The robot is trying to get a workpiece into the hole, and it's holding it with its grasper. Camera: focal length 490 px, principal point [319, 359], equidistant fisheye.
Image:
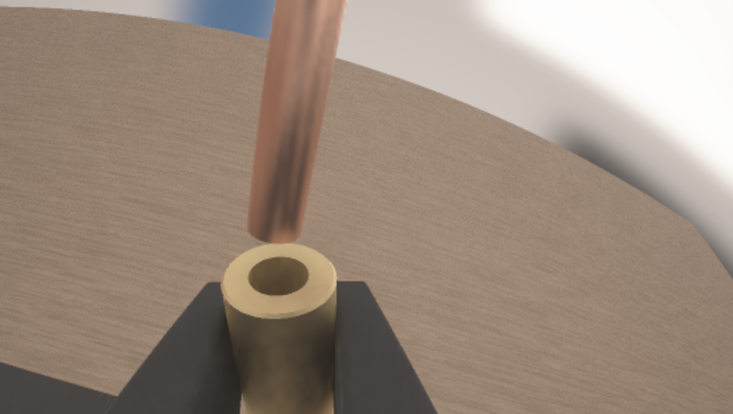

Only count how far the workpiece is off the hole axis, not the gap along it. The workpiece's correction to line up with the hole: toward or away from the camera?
Toward

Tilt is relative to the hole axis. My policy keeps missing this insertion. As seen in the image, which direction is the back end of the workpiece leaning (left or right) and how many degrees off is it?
Right, 10.1 degrees

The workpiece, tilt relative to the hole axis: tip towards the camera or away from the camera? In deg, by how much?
0.6 degrees towards

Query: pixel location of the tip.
[274, 228]

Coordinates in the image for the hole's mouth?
[278, 275]

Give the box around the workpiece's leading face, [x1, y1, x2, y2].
[246, 213, 301, 243]

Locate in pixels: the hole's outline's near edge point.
[280, 295]

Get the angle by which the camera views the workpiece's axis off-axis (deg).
57.2

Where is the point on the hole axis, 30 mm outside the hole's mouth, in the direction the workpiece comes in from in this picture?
[263, 25]

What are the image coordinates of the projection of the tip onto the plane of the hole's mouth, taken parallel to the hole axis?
[276, 254]

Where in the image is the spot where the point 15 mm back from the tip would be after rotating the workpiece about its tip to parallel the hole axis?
[266, 114]
